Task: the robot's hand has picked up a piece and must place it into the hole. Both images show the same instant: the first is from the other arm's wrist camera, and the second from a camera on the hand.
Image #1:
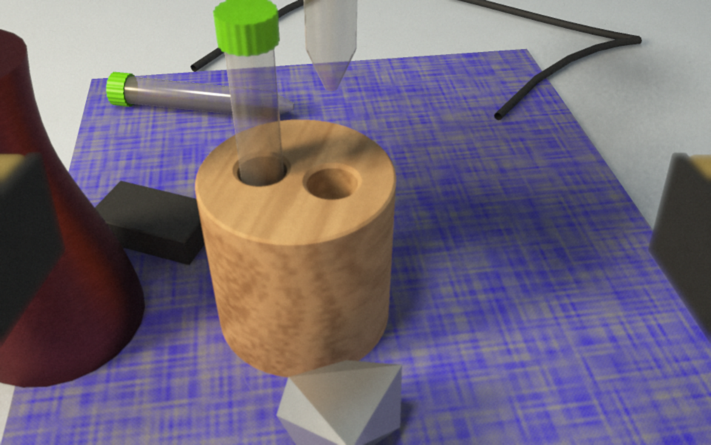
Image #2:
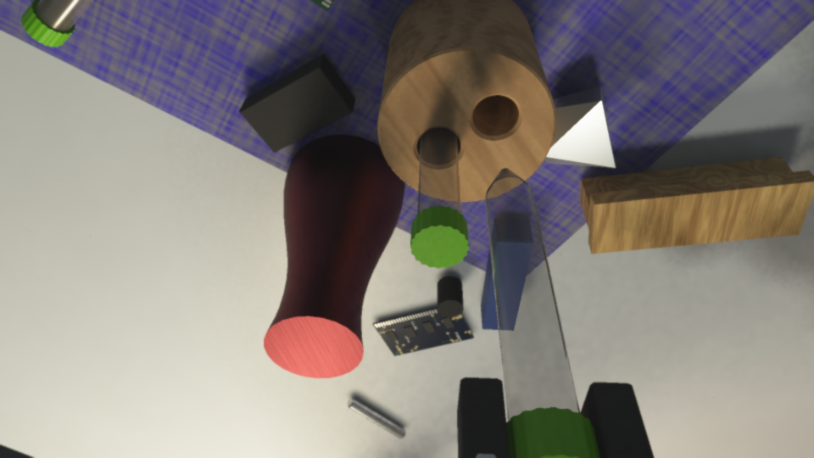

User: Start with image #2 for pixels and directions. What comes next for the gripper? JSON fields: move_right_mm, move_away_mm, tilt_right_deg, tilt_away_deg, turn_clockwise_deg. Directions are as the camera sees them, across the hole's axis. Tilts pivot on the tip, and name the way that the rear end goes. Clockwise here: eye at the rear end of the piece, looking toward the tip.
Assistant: {"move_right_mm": -0.3, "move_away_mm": 0.1, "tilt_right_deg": 0, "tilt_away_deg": 1, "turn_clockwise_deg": 0}
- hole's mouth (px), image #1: (332, 180)
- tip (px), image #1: (331, 87)
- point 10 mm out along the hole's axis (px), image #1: (331, 156)
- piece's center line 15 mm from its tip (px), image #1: (330, 41)
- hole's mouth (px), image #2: (495, 117)
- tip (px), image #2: (505, 172)
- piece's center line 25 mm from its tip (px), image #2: (512, 221)
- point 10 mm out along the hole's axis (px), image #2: (498, 131)
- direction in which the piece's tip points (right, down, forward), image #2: [0.04, -0.64, 0.77]
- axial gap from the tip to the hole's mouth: 35.6 mm
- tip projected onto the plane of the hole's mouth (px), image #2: (496, 117)
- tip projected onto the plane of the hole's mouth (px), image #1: (332, 180)
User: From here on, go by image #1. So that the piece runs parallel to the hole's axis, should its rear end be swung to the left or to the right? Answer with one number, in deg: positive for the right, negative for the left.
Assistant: -0.7
